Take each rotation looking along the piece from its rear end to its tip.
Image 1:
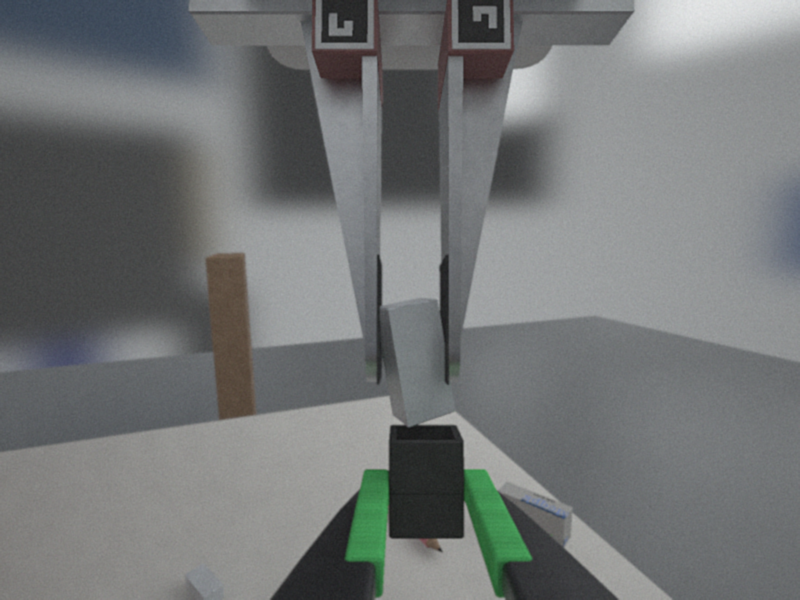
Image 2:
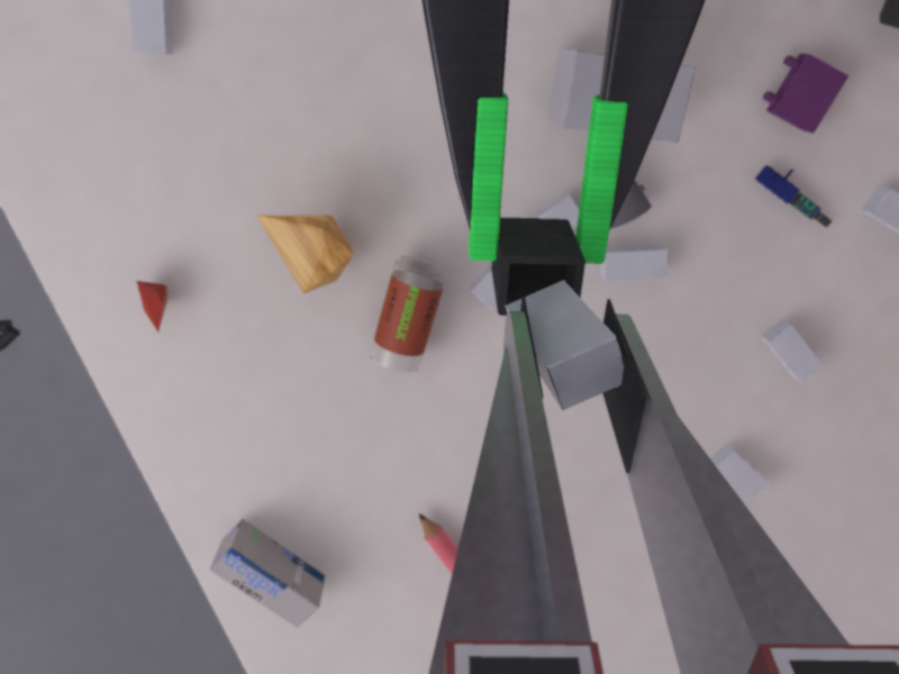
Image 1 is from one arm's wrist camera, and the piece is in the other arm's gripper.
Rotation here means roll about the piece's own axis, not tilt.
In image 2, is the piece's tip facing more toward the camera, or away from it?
Away
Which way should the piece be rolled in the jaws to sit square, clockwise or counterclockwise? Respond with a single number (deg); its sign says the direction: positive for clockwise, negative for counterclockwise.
+23
